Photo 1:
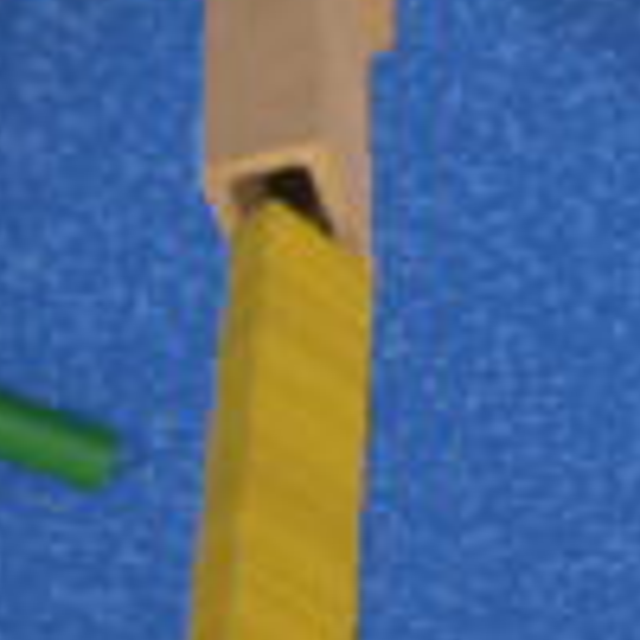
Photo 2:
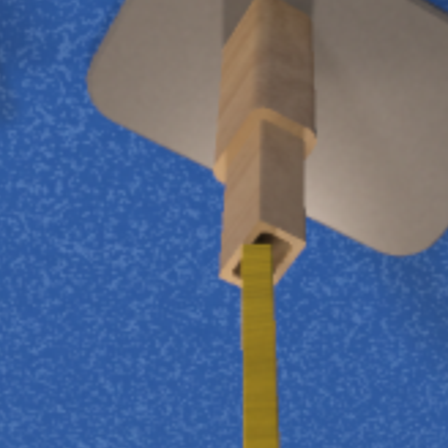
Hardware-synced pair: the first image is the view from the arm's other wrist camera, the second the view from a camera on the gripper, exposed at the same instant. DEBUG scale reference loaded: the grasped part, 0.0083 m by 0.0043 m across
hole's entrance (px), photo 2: (262, 260)
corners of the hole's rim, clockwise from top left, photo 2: (262, 231), (293, 245), (261, 287), (231, 274)
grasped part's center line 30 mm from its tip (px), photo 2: (261, 423)
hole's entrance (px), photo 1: (287, 229)
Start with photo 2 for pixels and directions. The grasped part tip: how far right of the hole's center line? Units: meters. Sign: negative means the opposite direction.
-0.0006
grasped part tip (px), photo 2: (257, 266)
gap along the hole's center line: 0.0024 m
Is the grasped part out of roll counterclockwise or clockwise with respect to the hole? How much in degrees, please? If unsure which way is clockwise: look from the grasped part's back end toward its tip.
counterclockwise, 32.4°
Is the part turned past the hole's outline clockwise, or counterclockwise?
counterclockwise
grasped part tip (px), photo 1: (301, 255)
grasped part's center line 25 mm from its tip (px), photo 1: (277, 546)
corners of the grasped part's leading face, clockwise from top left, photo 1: (226, 238), (272, 197), (375, 272), (328, 311)
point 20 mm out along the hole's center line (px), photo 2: (259, 352)
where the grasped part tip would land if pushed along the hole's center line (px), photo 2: (258, 256)
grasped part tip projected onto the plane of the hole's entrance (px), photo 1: (301, 230)
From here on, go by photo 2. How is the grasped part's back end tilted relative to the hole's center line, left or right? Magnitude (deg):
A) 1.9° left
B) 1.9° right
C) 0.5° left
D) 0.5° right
B
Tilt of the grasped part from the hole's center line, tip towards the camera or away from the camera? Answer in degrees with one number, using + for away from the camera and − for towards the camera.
-2.5
